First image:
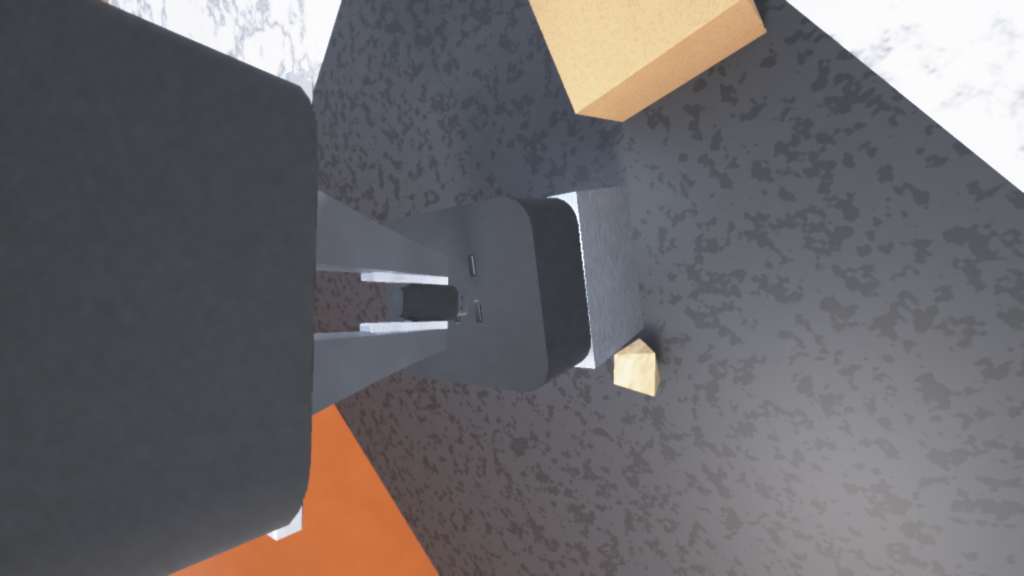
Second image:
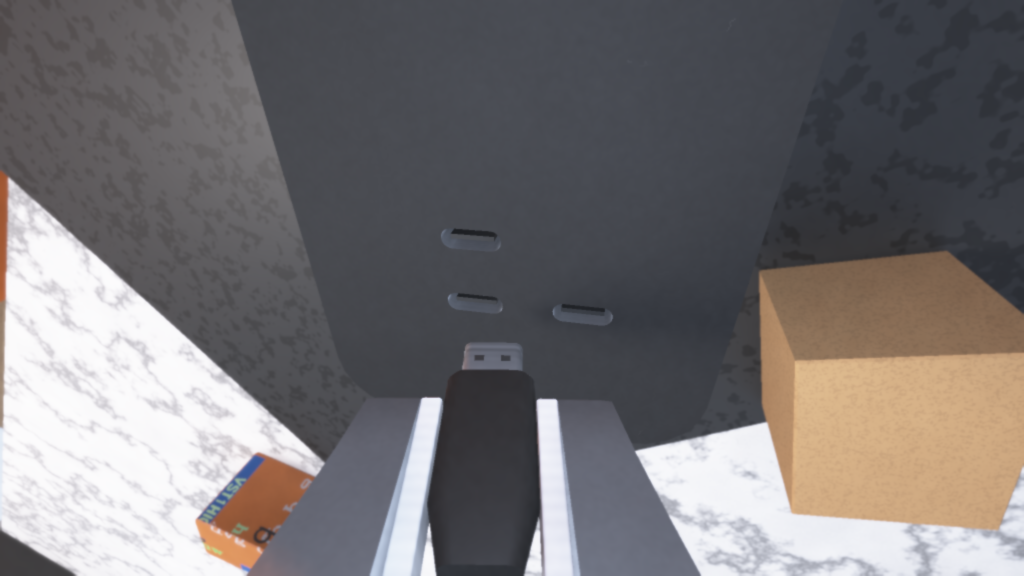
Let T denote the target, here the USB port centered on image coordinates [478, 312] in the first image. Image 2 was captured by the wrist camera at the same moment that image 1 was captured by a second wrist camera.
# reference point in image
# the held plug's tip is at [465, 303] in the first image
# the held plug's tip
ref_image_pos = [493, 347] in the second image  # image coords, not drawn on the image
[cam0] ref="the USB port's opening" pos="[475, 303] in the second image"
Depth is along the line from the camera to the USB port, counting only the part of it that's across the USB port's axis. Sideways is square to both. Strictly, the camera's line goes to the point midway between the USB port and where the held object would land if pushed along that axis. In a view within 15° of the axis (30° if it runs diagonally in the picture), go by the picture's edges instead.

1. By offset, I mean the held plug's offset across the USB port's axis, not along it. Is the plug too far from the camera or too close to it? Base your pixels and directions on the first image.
Too close to the camera, by 3 mm.

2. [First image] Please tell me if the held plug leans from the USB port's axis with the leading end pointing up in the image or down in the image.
down

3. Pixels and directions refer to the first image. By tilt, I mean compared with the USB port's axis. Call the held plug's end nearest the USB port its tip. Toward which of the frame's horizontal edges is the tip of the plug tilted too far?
Toward the bottom edge

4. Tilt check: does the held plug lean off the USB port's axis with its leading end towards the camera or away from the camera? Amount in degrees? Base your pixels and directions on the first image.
away, 5°

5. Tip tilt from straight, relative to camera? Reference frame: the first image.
5° away from the camera.
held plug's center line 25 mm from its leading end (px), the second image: [482, 524]
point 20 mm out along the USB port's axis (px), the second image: [430, 395]
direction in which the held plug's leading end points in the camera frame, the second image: [0.01, -0.58, 0.81]
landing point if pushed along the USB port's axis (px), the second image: [505, 316]
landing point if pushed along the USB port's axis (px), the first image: [480, 298]
